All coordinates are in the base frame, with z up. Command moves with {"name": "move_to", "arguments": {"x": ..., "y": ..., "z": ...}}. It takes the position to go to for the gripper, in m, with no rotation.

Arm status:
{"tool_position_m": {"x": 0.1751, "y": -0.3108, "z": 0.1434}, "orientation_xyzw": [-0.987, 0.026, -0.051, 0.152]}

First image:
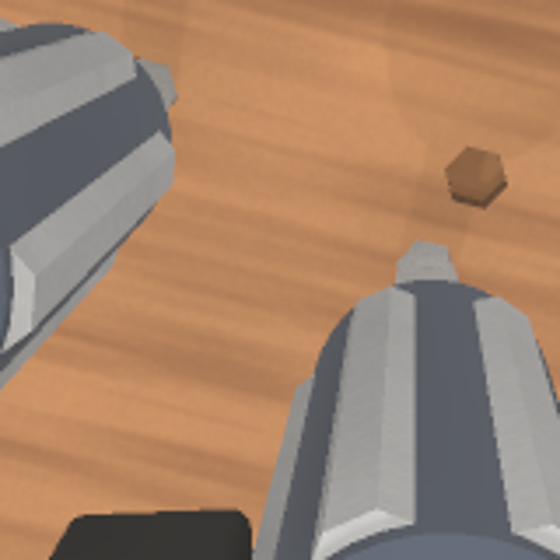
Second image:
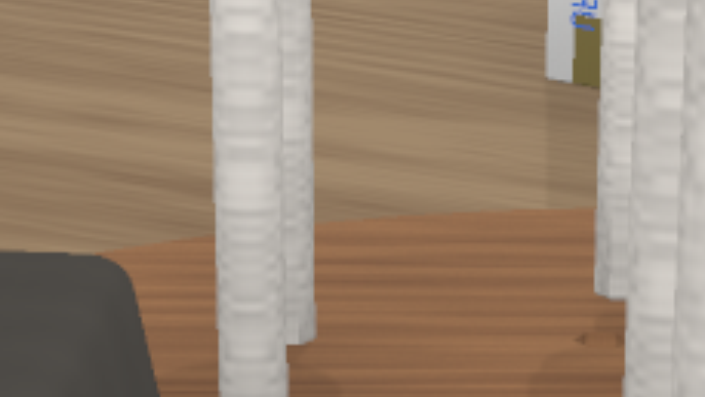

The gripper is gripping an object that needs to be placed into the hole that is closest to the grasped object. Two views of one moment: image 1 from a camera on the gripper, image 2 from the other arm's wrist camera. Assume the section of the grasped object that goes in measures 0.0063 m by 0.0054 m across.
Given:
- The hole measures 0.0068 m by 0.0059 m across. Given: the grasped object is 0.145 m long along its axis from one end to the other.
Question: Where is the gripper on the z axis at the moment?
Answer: 0.1434
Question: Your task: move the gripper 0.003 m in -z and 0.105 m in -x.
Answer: {"name": "move_to", "arguments": {"x": 0.0701, "y": -0.3108, "z": 0.1404}}
